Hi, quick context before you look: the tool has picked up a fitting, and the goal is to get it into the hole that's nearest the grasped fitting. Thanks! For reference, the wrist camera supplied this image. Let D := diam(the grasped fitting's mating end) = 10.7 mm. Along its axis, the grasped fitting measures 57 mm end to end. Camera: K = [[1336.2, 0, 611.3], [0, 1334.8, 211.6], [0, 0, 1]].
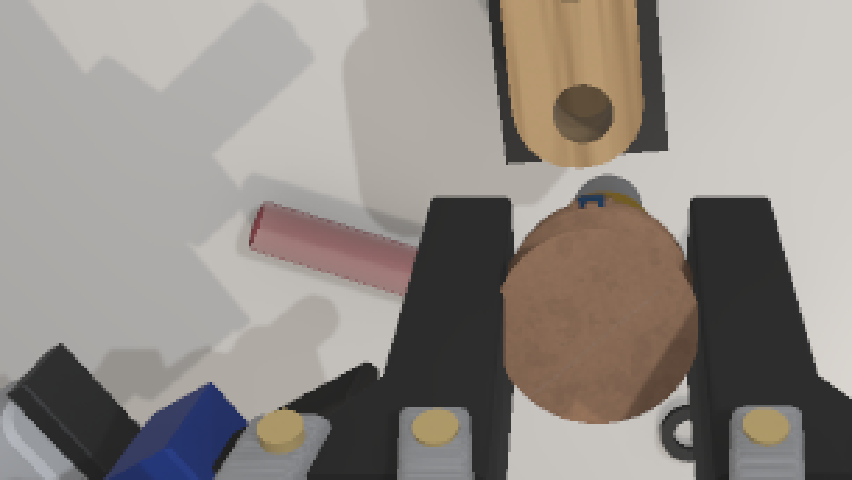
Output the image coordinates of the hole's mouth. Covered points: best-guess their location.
(583, 114)
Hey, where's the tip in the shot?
(608, 207)
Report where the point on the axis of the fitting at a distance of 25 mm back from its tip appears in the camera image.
(603, 251)
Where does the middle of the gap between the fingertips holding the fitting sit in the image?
(600, 266)
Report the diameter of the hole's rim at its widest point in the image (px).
61
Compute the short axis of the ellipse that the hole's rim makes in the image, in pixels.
59
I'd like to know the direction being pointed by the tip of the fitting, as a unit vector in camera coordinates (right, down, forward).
[0.02, -0.24, 0.97]
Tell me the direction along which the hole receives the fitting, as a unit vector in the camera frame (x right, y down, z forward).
[-0.01, -0.32, 0.95]
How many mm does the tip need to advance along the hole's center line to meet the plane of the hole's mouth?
Can't tell exactly when looking along the axis: probably 45 to 72 mm. A side view would help.
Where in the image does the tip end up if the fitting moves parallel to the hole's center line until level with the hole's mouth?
(606, 110)
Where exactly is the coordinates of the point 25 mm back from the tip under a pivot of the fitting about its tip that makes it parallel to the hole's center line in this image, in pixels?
(609, 265)
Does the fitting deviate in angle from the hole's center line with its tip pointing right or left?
right
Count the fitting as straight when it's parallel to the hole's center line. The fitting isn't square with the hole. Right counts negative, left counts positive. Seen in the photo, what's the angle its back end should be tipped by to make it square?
-1.6°
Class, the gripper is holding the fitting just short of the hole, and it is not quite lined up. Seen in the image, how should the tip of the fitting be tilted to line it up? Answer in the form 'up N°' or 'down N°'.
up 4.7°
